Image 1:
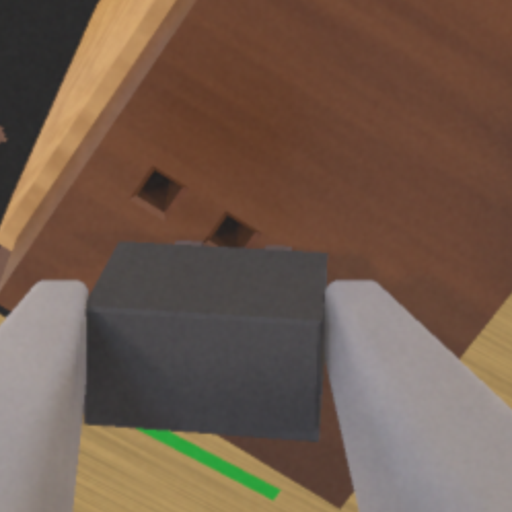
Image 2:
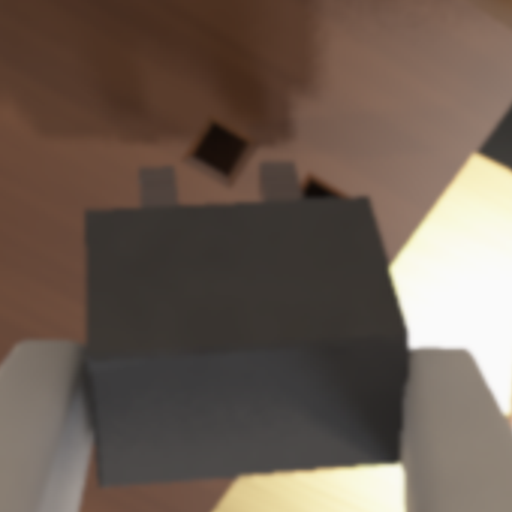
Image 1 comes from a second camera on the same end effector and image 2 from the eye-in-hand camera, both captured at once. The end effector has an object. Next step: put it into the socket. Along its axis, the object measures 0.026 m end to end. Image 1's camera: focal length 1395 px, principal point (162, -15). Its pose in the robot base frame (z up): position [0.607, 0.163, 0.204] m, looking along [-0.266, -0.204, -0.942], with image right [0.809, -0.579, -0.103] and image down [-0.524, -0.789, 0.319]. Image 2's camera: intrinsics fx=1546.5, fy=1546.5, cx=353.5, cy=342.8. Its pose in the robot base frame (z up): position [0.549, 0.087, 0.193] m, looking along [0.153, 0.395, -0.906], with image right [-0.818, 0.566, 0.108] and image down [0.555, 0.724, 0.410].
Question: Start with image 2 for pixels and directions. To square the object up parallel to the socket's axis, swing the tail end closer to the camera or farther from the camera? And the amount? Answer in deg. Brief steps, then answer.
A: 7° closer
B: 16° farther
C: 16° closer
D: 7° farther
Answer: Tip at (217, 179)
20 mm back along its center line: (242, 351)
If it were straight, that would be at (211, 316)
The difference has a component of 36.5 px farther from the camera
At about 15.69 px/mm, that's 36.5 / 15.69 = 2.3 mm
Its tail end leans asin(2.3 / 20) = 7° that way, so its tip points closer to the camera
Answer: A
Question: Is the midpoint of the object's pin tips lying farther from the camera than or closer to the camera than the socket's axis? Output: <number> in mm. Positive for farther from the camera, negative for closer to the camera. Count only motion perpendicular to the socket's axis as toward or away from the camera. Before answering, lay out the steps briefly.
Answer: Image 2: tip at (217, 179), socket at (269, 180)
Image 1: tip at (233, 256), socket at (195, 216)
Let g be the gap along the axis, d the offset away from image 2's camera, and s the offset to the right in image 2
s ≈ -3.6 mm
In image 2 it looks -0.2 mm out along the axis: 0.38 g + 0.92 d + 0.04 s = -0.2
In image 1 it looks 3.2 mm out along the axis: 0.41 g - 0.91 d + 0.05 s = 3.2
Solving: g = 4.2 mm, d = -1.8 mm
Answer: -1.8
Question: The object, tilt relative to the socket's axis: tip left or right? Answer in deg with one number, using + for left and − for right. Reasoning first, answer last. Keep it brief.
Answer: Tip at (217, 179)
20 mm back along its center line: (242, 351)
If it were straight, that would be at (211, 316)
The difference has a component of 30.9 px right
At about 17.83 px/mm, that's 30.9 / 17.83 = 1.7 mm
Its tail end leans asin(1.7 / 20) = 5° that way, so its tip points left
Answer: 5
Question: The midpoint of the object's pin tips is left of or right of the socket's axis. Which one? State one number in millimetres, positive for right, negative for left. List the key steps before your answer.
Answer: Tip at (217, 179), socket at (269, 180)
Gap along the axis ≈ 4.3 mm
Pushed straight in, it lands at (218, 156)
Its miss has a component of 51.4 px left
Scale that way ≈ 14.32 px/mm
Offset = 51.4 / 14.32 = 3.6 mm
Answer: -3.6
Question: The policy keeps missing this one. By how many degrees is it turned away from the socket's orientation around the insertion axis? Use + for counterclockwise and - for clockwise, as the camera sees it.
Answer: 33°
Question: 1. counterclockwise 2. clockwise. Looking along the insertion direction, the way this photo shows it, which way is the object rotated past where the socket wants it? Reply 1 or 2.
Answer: 1
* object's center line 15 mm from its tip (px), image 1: (216, 318)
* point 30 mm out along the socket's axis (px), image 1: (181, 389)
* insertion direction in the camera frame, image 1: [0.06, -0.25, 0.97]
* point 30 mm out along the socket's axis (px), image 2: (277, 395)
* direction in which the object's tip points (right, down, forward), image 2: [-0.14, -0.57, 0.81]
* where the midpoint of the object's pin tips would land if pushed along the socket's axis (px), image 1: (234, 235)
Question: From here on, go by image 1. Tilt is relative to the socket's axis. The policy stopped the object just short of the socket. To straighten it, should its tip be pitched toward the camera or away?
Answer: Its tip should be pitched toward the camera.
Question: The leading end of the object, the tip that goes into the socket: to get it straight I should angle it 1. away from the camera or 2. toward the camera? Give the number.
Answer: 2
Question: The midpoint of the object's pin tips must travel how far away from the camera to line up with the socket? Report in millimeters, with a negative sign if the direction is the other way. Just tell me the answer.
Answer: -1.7
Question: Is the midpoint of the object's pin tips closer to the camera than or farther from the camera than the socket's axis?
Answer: farther
